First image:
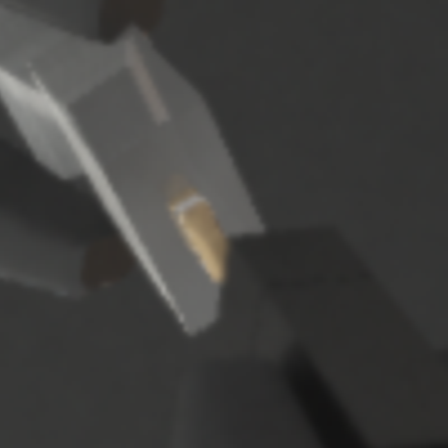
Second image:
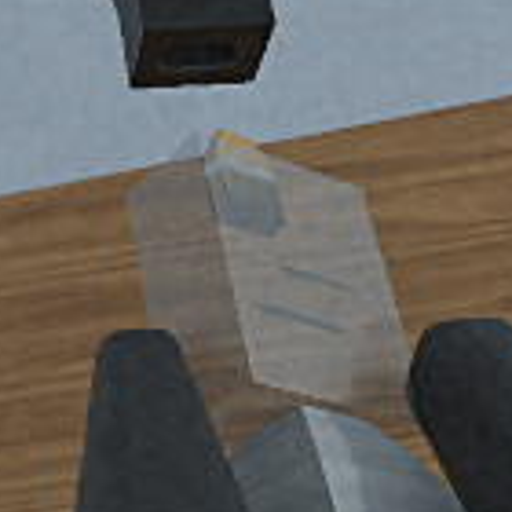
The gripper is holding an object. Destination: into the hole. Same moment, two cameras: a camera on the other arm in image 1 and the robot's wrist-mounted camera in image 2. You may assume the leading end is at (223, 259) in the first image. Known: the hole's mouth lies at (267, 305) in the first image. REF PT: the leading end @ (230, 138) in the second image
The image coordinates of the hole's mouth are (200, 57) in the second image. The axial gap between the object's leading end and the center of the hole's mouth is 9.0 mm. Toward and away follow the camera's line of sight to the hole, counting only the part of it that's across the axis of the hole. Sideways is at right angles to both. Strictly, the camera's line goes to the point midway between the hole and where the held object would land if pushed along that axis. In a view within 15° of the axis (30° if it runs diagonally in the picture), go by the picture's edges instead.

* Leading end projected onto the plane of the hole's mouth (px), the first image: (264, 321)
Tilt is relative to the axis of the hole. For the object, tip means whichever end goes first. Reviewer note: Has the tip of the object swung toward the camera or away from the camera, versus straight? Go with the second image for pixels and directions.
The tip has swung 2° away from the camera.
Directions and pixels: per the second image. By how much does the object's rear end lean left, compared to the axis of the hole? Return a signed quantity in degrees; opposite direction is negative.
-2
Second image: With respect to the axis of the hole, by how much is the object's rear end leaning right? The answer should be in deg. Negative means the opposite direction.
2
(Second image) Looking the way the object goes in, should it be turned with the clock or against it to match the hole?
Against it
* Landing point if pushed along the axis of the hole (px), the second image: (215, 56)
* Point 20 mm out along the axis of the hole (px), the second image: (235, 248)
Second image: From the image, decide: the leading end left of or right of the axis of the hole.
Right
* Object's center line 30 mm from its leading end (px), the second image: (306, 454)
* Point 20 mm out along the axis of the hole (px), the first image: (182, 178)
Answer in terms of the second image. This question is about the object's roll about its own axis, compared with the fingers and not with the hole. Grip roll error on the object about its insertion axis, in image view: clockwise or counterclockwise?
clockwise
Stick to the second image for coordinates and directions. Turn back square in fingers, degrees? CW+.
-29°
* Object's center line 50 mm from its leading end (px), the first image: (49, 35)
